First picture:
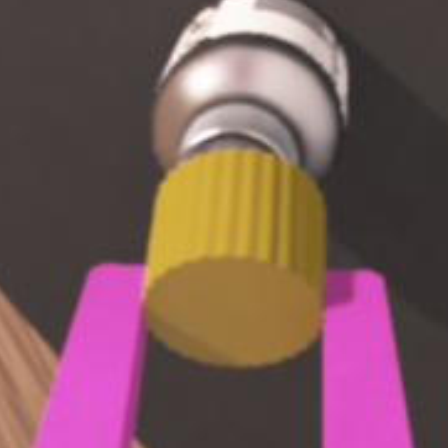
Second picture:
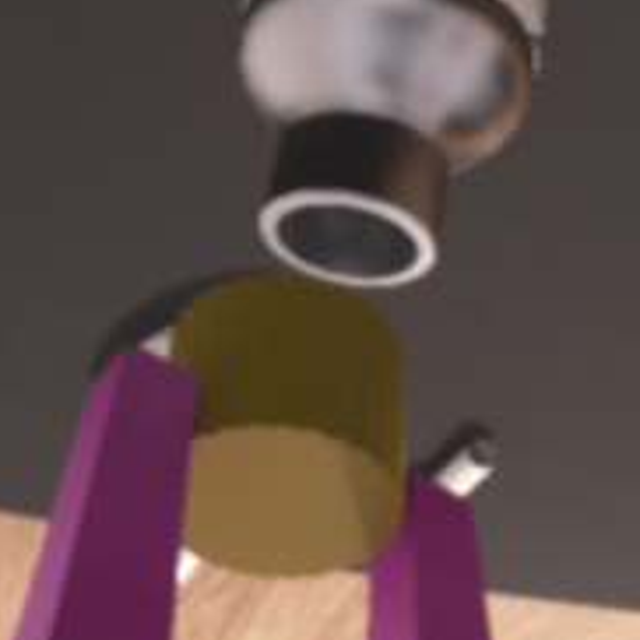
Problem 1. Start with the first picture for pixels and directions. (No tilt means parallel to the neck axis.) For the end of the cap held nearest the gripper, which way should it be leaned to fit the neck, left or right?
left
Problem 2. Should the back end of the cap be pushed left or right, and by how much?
Left, 6.3°
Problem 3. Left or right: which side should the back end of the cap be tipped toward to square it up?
Left
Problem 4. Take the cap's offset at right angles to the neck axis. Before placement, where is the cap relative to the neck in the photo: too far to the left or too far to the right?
It's too far to the right.
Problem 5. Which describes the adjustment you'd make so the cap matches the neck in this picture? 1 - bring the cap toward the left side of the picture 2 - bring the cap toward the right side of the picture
1
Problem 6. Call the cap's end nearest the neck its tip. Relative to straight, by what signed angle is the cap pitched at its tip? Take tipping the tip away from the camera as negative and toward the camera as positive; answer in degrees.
+18.5°
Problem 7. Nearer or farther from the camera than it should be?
nearer
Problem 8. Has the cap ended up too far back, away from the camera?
No
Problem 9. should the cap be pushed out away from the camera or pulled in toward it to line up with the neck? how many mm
pushed out away from the camera, 3.1 mm
